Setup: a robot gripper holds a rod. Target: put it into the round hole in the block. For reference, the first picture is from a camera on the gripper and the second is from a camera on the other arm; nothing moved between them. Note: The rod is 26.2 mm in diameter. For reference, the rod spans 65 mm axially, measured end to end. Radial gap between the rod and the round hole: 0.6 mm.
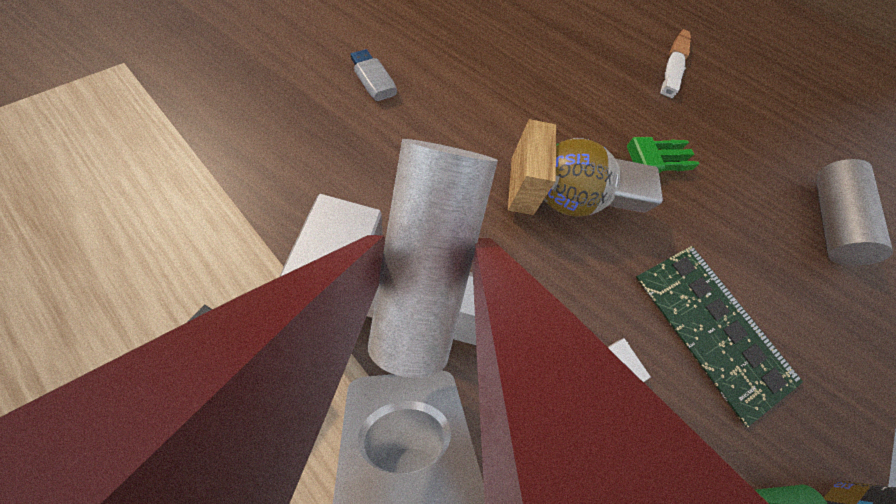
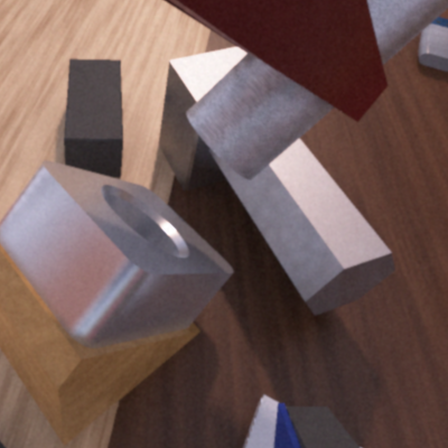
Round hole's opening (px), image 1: (404, 433)
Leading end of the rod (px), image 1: (408, 350)
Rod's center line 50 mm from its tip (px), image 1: (439, 202)
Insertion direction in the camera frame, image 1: [-0.02, 0.95, 0.32]
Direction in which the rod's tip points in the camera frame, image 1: [-0.21, 0.92, 0.32]
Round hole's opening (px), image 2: (145, 219)
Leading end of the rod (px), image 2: (219, 144)
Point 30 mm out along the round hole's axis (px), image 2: (209, 136)
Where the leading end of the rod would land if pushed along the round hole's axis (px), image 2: (156, 225)
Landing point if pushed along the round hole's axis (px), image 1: (410, 423)

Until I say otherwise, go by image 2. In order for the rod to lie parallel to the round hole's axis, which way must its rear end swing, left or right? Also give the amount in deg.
Left, 9.1 degrees

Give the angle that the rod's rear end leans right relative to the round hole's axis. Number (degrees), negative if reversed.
9.1

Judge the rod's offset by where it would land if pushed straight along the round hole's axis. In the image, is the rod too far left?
No

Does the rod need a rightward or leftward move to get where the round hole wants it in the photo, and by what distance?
Leftward, 3.5 mm

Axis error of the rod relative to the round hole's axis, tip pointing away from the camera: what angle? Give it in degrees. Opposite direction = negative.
6.3

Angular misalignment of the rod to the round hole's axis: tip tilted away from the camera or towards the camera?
Away

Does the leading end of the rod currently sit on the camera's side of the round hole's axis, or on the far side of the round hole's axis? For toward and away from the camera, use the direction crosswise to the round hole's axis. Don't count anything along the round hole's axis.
Far side

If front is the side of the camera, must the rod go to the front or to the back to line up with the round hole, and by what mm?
To the front, 2.9 mm.

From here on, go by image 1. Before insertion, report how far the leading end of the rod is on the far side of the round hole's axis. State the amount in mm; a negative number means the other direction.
4.1
